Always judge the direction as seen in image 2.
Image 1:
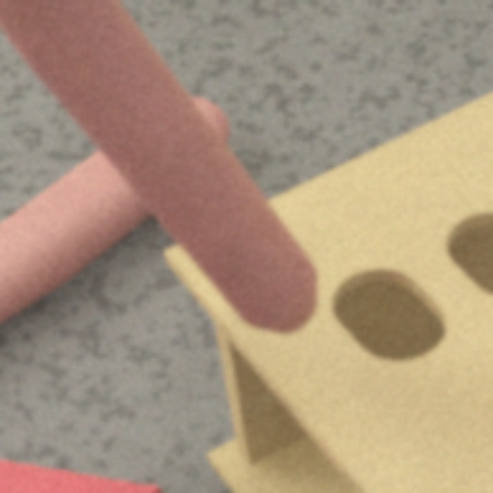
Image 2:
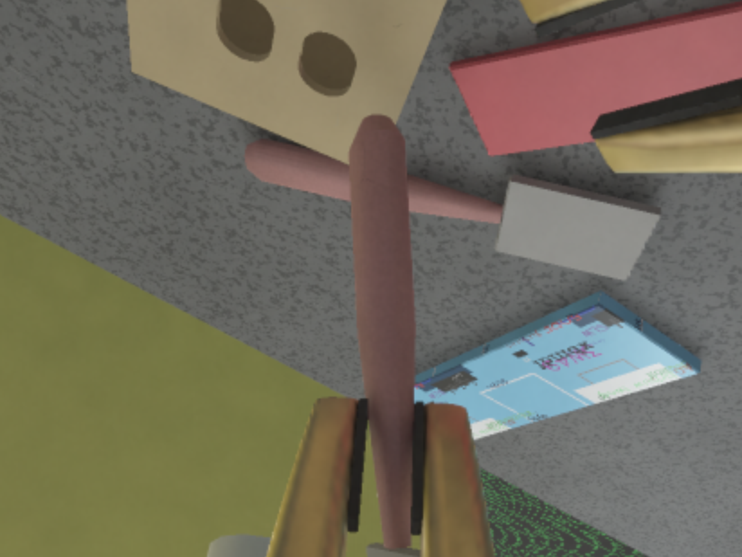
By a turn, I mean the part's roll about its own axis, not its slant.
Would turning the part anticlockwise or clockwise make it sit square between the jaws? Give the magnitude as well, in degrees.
anticlockwise, 17°
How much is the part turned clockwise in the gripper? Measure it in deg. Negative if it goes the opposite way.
17
